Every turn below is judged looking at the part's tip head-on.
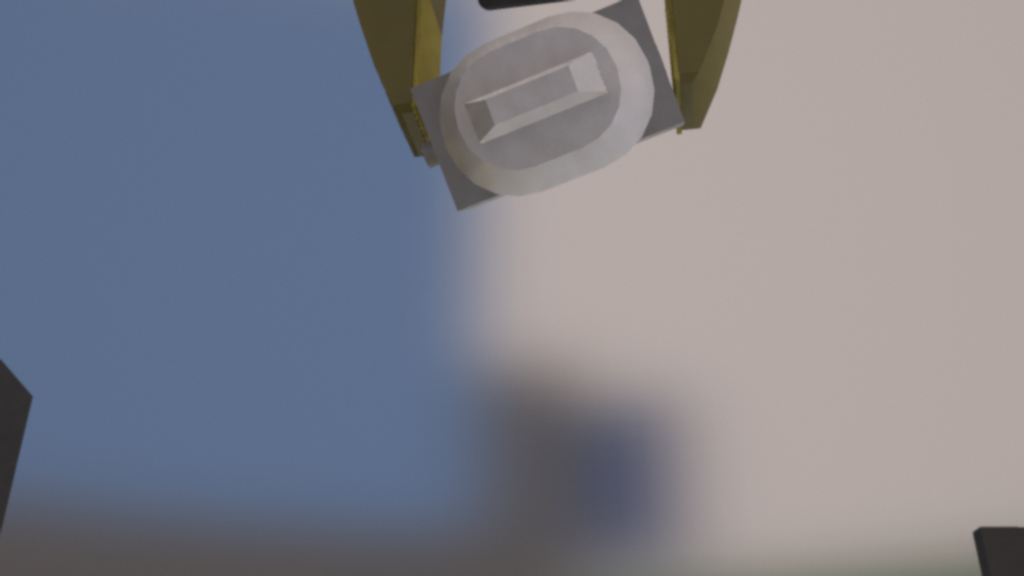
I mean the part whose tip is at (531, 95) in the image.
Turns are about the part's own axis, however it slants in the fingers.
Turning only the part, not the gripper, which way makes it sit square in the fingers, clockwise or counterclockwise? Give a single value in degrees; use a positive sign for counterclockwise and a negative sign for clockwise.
-16
